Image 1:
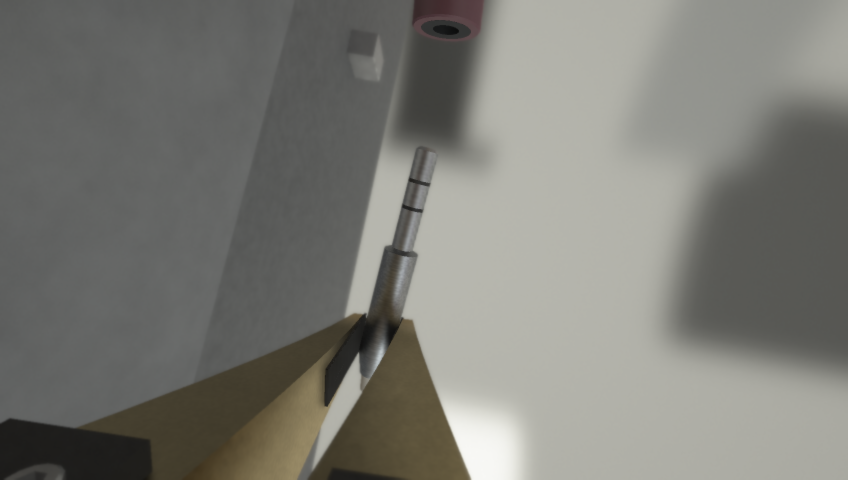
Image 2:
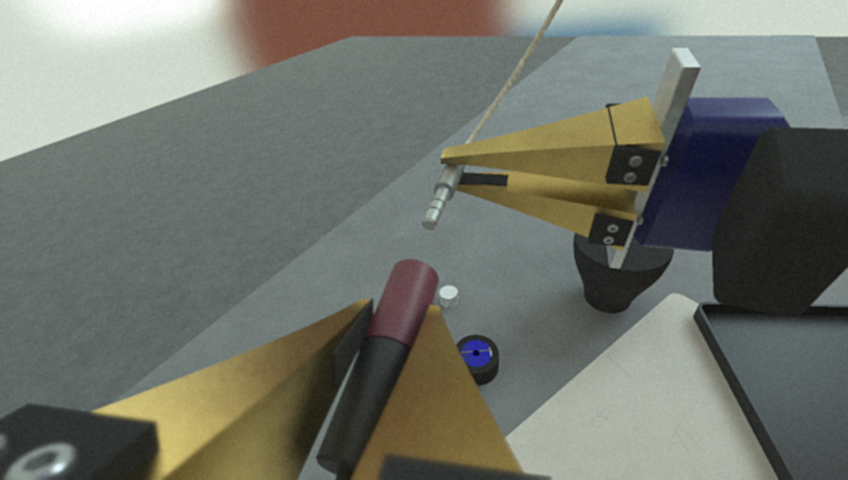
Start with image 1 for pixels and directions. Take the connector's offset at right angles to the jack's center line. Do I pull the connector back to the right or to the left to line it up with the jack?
right
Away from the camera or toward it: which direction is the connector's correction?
Toward the camera.
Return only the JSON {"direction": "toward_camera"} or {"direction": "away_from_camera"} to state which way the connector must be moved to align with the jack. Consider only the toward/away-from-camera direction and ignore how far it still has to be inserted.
{"direction": "toward_camera"}
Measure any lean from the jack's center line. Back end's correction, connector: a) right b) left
a
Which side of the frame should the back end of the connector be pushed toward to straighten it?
Right
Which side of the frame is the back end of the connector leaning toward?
Left
